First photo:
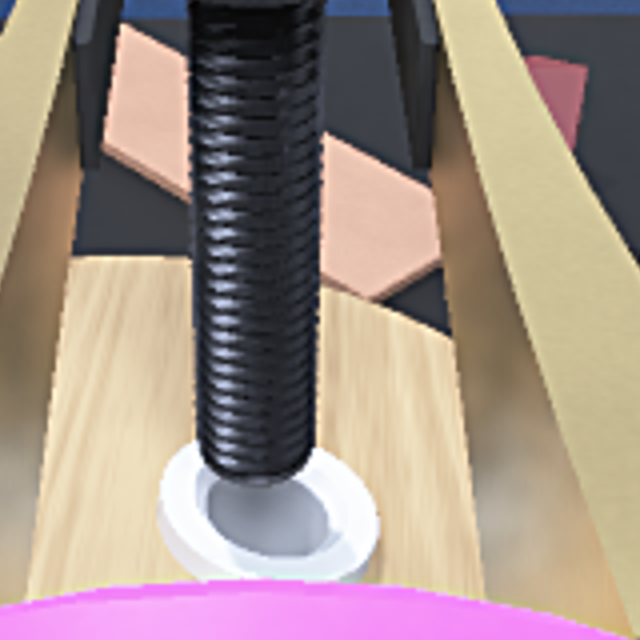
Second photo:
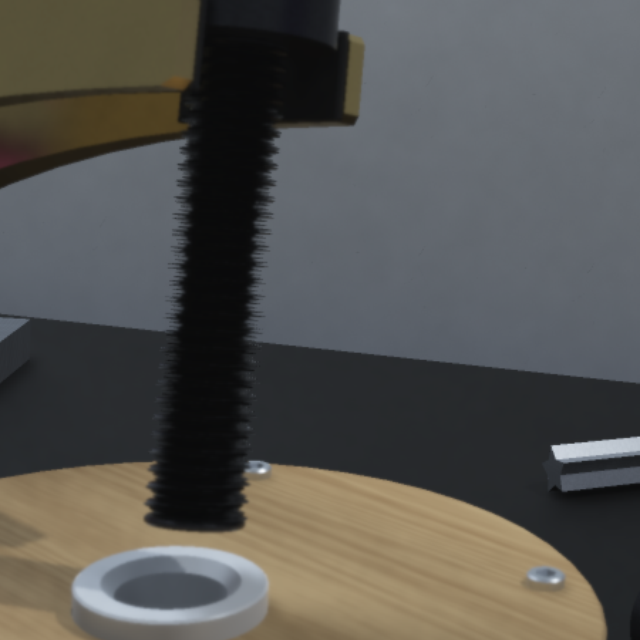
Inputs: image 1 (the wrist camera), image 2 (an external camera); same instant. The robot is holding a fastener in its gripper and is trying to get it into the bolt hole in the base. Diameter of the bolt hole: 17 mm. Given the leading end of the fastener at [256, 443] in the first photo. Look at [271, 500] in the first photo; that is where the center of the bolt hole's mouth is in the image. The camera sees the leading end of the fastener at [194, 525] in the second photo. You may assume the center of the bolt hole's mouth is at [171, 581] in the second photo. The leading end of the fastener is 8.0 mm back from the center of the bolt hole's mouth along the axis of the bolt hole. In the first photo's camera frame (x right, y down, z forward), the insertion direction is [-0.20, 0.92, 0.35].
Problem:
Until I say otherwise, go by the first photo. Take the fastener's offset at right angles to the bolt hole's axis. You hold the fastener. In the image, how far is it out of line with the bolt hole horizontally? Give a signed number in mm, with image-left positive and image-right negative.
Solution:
+3.7 mm
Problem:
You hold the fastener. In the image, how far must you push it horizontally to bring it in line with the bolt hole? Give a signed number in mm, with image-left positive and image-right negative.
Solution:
-3.7 mm
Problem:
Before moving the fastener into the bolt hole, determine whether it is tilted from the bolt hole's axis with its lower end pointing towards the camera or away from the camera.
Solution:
away
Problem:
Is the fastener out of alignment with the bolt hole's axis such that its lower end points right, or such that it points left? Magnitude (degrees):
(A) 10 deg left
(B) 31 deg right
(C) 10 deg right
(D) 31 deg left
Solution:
C
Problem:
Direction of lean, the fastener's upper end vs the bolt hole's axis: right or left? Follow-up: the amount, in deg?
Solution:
left, 10 deg
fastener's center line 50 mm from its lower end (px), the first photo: [256, 124]
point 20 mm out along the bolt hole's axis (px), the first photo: [302, 376]
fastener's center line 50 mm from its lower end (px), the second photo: [225, 197]
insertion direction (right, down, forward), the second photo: [-0.05, 0.99, 0.11]
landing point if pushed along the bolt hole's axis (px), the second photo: [192, 576]
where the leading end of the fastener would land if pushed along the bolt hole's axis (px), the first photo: [244, 492]
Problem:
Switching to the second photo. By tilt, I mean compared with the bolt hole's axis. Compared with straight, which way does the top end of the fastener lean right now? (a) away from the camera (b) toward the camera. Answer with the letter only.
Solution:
a
